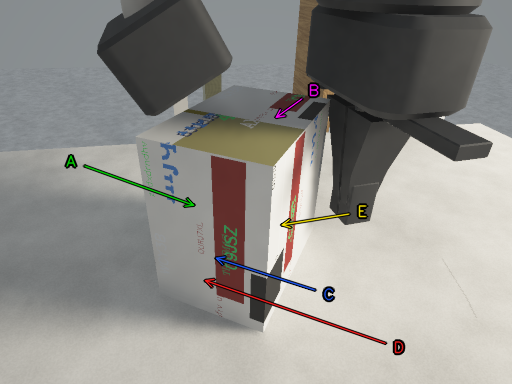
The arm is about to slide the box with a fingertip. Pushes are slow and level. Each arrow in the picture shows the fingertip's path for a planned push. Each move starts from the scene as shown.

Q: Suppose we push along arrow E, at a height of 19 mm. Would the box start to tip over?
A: No

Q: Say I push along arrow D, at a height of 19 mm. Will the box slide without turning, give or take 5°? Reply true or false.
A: false

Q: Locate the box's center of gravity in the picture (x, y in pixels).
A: [246, 194]

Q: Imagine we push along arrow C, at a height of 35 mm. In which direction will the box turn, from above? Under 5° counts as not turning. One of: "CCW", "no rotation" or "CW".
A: CW
